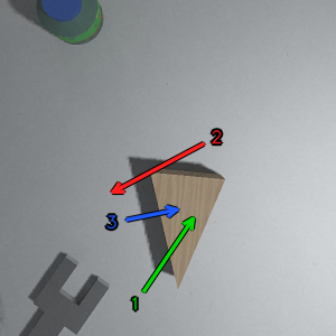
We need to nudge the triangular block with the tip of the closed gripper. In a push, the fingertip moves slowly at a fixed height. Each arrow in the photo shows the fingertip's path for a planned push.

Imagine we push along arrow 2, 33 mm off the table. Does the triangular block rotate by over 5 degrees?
Yes.
